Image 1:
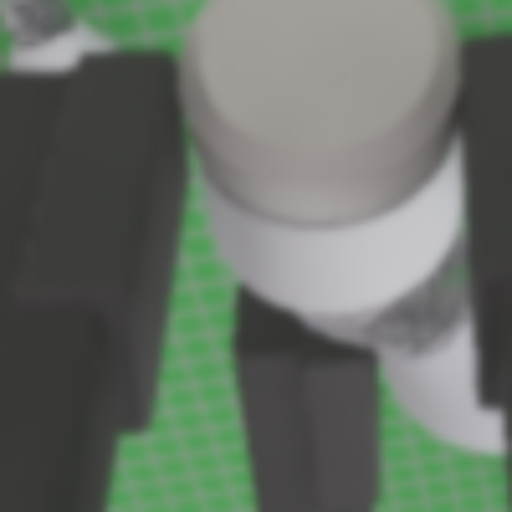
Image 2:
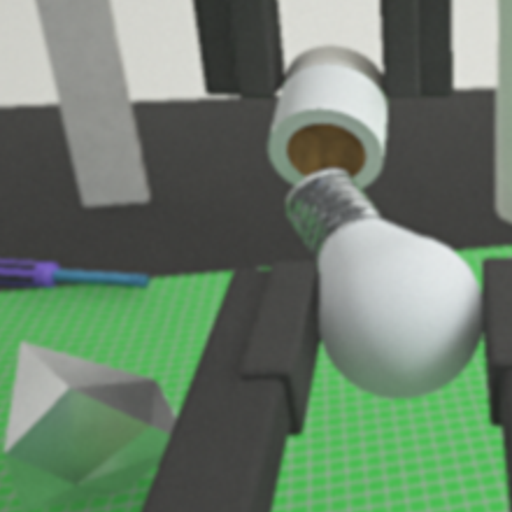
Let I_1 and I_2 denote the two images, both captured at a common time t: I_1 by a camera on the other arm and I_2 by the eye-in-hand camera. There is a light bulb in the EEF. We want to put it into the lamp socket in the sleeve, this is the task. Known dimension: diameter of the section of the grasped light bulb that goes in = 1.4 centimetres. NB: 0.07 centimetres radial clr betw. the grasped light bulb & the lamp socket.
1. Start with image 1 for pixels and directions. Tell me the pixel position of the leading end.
[341, 260]
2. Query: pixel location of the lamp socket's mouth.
[337, 199]
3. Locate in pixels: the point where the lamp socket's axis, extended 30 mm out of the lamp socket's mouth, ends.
[354, 340]
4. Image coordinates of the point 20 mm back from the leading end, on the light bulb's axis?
[451, 301]
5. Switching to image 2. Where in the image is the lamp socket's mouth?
[326, 154]
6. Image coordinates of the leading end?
[318, 194]
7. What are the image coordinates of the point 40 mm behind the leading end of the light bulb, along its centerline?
[431, 357]
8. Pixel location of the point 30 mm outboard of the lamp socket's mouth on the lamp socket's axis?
[309, 265]
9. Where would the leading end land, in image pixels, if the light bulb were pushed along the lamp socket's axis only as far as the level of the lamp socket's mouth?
[325, 154]
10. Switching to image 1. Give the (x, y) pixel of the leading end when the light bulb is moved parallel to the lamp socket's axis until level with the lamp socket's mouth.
[333, 199]
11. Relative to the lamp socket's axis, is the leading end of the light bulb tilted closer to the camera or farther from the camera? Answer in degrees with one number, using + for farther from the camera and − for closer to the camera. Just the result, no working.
-7
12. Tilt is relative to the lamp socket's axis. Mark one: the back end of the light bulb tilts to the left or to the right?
right
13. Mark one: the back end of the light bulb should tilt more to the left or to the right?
left
